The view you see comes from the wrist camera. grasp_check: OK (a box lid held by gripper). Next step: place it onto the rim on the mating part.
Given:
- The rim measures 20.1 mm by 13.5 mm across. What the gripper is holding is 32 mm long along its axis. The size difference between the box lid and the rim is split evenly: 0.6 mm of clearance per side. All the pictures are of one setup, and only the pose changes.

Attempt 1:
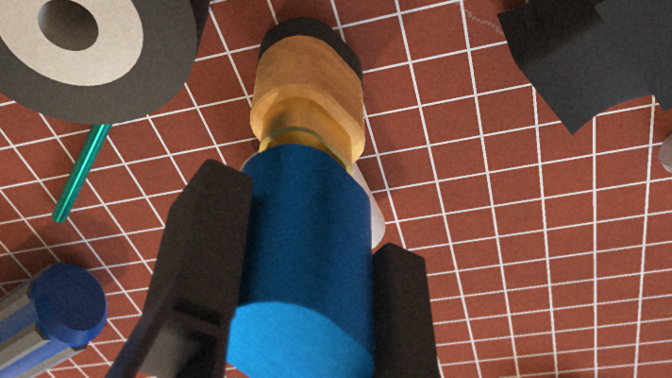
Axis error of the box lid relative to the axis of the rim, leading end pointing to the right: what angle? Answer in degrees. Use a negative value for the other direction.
1
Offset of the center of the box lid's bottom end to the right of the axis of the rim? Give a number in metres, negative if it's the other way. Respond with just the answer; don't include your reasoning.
0.0002
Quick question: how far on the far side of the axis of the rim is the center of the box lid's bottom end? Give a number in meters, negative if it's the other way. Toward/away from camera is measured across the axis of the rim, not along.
0.0003
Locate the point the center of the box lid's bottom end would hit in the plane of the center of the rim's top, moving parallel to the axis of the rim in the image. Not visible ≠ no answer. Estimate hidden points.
[307, 164]
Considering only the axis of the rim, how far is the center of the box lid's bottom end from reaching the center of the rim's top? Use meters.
0.0079 m

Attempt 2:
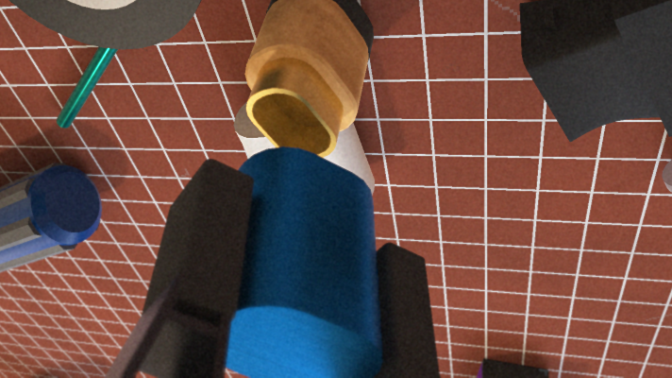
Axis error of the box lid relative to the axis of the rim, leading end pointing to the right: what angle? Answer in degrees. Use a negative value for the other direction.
-8
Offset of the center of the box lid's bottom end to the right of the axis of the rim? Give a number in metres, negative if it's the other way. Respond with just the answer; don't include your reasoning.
0.0055
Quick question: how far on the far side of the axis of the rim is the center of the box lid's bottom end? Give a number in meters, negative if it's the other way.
0.0037
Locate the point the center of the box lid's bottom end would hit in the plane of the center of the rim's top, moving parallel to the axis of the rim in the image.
[315, 145]
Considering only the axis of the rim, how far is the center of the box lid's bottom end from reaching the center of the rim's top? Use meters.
0.0120 m

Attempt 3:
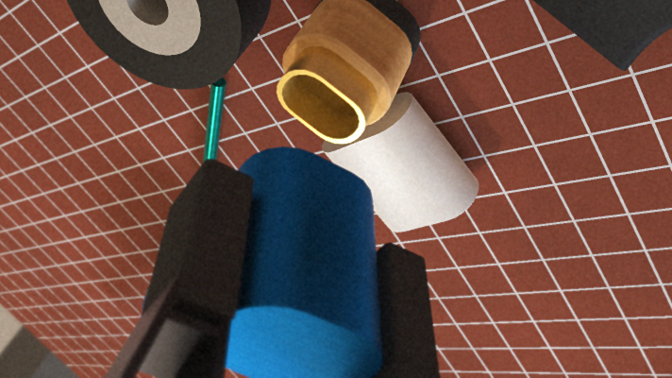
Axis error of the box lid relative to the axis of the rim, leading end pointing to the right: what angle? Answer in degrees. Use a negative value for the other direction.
-18
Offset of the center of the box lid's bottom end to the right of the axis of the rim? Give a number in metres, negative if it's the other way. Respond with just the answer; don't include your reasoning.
0.0054
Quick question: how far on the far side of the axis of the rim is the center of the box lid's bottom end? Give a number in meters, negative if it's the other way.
0.0010
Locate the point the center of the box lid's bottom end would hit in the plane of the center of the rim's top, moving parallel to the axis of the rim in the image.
[341, 123]
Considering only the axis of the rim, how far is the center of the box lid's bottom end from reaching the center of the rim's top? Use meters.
0.0210 m

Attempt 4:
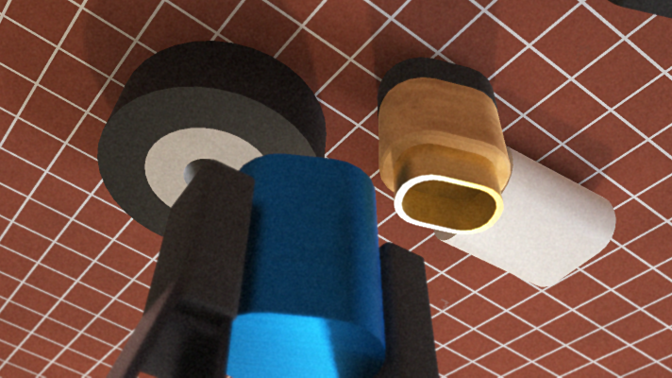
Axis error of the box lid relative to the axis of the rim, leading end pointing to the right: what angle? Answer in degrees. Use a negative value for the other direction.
-2
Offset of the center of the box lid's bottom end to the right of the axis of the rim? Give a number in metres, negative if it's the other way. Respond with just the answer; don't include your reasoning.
-0.0267
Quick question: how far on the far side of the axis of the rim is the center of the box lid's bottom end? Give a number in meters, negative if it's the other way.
-0.0053
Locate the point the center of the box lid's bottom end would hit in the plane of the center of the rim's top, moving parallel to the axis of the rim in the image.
[304, 185]
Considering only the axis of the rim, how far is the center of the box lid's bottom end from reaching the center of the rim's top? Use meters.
0.0022 m

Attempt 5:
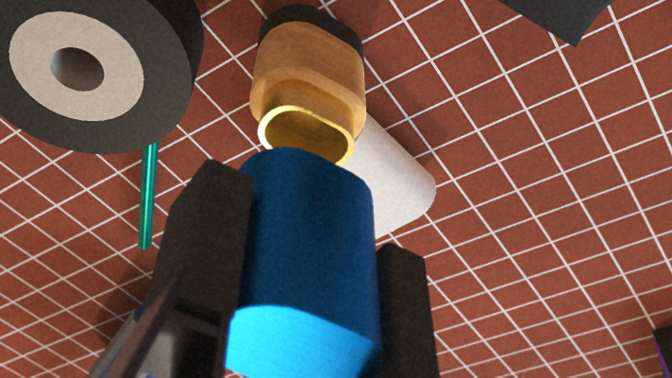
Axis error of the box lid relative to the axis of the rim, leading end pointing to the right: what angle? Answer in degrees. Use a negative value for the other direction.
0
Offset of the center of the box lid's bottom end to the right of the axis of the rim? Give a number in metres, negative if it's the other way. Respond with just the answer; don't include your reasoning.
0.0000
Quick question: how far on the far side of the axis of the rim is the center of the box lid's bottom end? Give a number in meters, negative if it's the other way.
0.0000
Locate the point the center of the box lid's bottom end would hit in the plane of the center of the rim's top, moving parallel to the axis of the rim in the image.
[306, 139]
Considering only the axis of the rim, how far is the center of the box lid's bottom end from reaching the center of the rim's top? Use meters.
0.0150 m

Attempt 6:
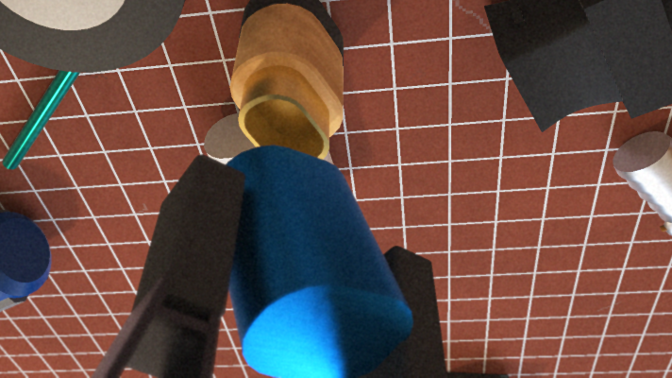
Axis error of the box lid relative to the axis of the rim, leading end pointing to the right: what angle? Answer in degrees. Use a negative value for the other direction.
-17
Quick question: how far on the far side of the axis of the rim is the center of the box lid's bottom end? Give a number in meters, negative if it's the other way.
0.0048
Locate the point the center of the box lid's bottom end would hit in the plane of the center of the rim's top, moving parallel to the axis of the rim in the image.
[283, 151]
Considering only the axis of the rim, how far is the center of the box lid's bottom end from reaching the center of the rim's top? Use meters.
0.0110 m

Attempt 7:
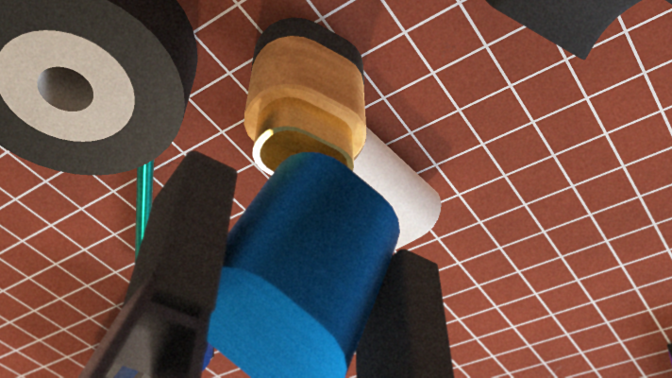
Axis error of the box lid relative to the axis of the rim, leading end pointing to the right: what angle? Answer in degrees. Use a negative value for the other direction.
19
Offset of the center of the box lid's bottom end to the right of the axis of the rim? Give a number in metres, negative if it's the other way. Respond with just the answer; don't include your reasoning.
0.0060
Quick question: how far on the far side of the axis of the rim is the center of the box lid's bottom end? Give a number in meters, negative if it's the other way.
0.0040
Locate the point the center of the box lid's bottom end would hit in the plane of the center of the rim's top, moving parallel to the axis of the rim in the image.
[333, 176]
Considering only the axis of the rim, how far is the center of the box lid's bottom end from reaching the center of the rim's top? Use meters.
0.0087 m

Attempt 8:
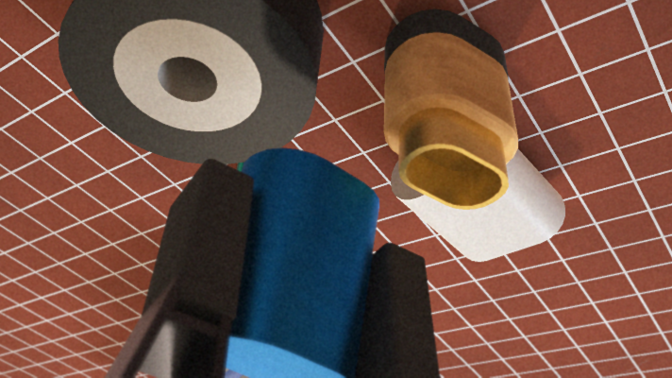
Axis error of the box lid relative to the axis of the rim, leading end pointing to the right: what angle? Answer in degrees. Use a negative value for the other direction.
6
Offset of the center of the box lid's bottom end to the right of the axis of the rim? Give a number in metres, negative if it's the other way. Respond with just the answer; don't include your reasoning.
-0.0252
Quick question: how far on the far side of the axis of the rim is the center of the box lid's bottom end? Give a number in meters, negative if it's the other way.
0.0015
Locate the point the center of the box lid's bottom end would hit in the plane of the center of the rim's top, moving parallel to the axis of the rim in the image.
[312, 178]
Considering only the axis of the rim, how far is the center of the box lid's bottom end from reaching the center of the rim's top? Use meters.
0.0019 m
